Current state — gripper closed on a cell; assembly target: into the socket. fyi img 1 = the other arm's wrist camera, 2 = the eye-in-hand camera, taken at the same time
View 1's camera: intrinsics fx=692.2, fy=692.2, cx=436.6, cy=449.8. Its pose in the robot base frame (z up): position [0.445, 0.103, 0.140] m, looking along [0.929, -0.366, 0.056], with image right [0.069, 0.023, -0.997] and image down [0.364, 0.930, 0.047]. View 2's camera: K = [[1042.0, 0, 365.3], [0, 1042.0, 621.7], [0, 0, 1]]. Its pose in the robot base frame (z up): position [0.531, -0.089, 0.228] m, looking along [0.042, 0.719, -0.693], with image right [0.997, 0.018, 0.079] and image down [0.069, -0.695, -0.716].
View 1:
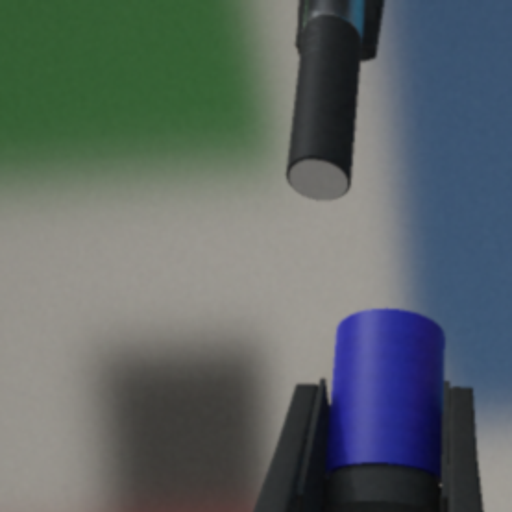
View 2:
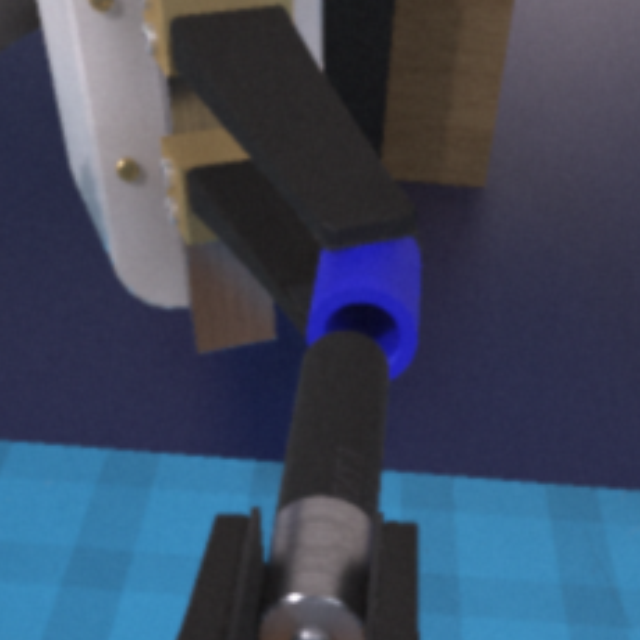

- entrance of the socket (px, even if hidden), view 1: (390, 336)
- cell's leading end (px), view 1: (318, 181)
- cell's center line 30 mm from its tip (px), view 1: (332, 42)
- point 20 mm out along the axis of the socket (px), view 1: (396, 224)
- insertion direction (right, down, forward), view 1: [-0.02, 0.94, -0.33]
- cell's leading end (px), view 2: (346, 367)
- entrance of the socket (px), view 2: (362, 338)
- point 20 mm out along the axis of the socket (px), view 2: (352, 418)
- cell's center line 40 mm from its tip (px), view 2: (315, 607)
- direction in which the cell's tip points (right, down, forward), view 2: [0.06, -0.73, 0.68]
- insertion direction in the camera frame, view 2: [0.06, -0.73, 0.68]
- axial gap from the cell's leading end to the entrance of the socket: 28 mm
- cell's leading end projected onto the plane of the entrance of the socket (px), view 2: (360, 254)
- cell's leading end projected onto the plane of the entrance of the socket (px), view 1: (303, 333)
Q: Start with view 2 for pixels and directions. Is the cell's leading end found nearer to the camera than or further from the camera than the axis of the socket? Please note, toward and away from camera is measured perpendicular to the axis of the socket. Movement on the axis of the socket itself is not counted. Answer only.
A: nearer
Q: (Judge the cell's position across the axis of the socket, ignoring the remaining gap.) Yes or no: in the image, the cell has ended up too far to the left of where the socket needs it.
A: Yes
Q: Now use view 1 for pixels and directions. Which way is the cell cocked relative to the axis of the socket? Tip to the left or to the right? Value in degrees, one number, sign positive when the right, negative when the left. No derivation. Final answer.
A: 0
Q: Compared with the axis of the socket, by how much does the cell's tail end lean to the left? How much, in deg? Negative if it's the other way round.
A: 0
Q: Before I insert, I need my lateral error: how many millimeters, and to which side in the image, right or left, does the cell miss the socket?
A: 13 mm, left
